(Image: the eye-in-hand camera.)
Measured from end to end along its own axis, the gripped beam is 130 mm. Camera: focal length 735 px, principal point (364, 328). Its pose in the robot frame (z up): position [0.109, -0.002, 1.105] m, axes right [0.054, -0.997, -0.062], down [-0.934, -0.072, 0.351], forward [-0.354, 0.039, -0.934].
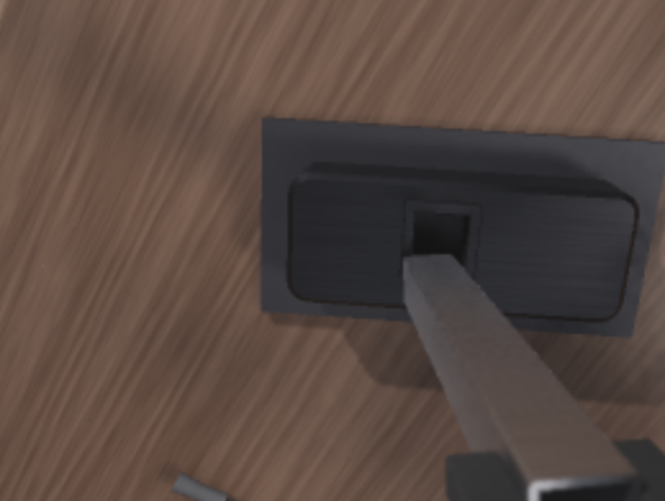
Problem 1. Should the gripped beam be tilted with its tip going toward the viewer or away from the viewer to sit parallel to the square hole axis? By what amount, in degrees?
toward, 1°
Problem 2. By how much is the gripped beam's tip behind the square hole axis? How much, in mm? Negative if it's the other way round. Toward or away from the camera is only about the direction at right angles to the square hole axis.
10.2
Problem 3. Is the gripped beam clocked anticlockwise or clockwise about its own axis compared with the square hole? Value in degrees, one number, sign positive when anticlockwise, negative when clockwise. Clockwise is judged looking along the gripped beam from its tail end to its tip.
6
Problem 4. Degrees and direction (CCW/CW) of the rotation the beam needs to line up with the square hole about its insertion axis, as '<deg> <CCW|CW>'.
6 CW
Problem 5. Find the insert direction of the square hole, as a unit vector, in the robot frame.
[0.00, 0.00, -1.00]
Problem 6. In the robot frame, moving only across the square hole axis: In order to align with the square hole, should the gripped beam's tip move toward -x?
no
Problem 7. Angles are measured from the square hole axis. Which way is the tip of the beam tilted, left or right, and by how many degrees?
Left, 8 degrees
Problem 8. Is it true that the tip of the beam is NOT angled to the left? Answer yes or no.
no
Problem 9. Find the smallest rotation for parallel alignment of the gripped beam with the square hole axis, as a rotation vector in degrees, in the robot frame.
[-8, -3, 0]
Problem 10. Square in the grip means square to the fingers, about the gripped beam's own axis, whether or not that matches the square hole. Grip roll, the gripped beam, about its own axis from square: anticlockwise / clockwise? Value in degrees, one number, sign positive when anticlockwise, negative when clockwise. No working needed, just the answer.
0
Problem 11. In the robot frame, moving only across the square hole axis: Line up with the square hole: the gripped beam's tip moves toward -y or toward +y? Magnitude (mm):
-y, 2.8 mm
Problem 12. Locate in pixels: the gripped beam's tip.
(428, 279)
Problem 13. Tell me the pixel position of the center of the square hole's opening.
(440, 240)
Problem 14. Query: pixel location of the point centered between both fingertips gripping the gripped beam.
(548, 466)
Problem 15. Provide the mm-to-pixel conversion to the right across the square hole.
3.3
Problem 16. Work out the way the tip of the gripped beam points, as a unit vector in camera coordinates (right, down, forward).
[-0.08, -0.32, 0.95]
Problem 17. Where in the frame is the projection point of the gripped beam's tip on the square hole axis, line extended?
(441, 244)
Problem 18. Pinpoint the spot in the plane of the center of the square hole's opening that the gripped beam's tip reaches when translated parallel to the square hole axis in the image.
(428, 274)
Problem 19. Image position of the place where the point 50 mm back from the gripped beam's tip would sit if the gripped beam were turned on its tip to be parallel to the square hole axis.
(432, 340)
